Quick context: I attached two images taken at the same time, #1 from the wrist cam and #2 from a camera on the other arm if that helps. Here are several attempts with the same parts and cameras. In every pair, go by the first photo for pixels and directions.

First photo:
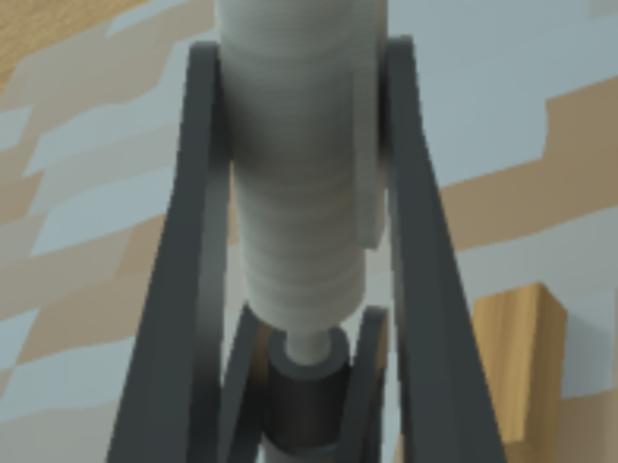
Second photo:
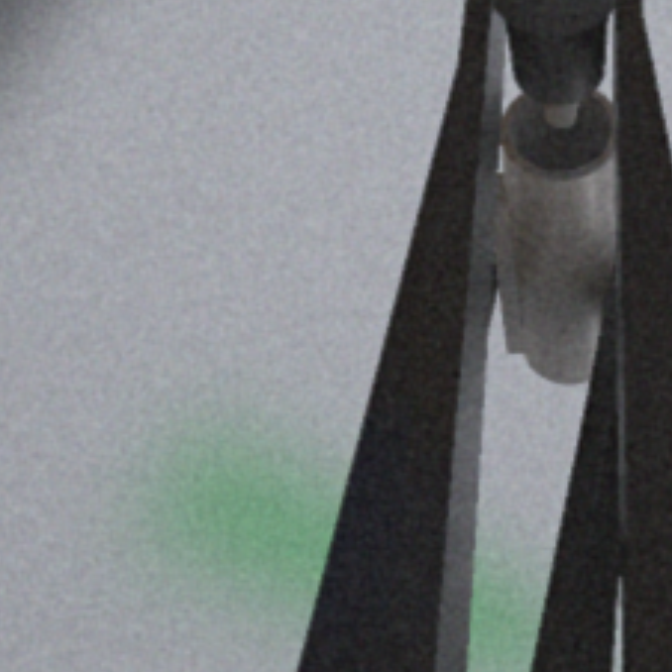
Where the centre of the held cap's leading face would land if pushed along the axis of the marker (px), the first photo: (306, 299)

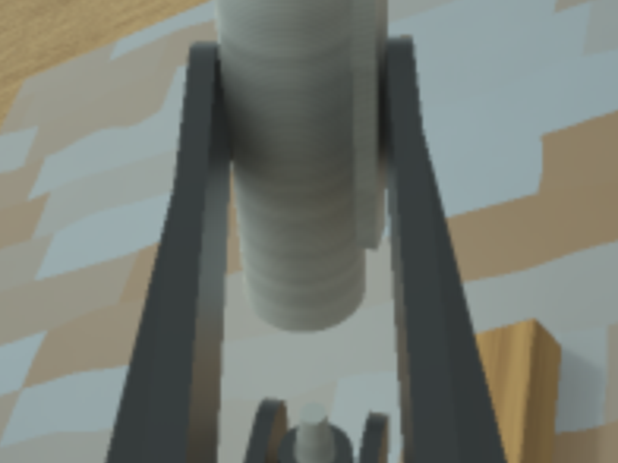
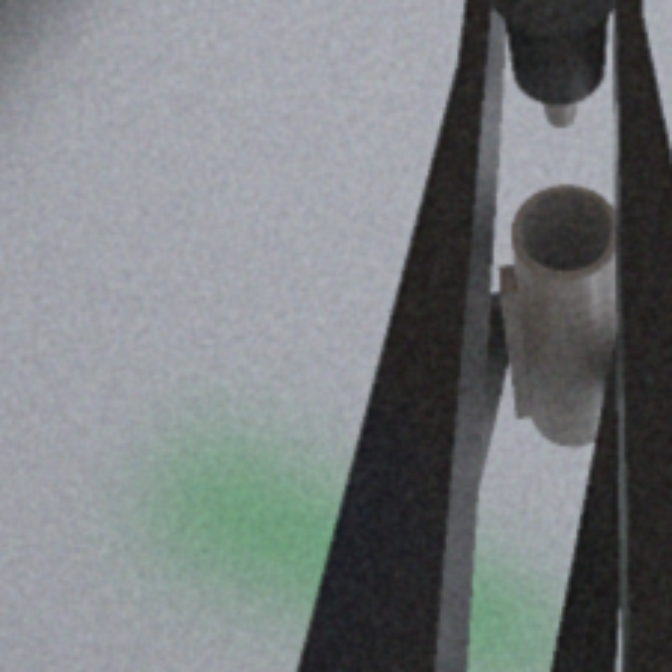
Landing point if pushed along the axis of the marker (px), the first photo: (312, 412)
